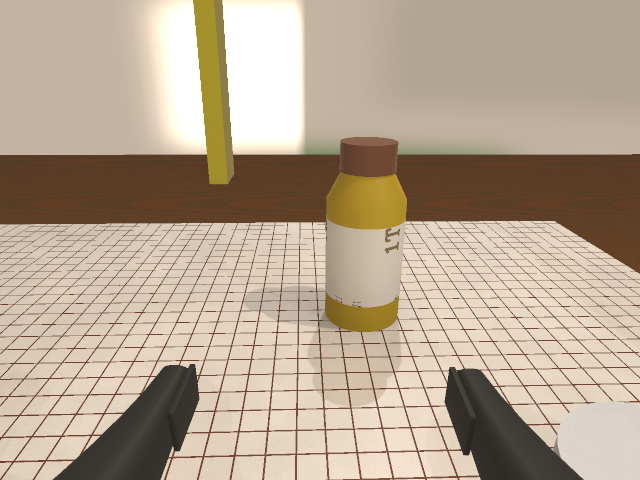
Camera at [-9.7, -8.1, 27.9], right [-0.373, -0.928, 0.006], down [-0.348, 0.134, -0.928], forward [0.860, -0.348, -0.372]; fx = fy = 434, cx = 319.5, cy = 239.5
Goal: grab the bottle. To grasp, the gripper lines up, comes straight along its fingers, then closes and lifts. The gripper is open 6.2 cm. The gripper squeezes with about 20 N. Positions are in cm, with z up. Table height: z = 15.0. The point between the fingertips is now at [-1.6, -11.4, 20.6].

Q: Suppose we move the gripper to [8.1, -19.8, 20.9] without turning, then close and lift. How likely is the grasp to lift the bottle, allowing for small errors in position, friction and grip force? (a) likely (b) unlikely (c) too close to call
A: b
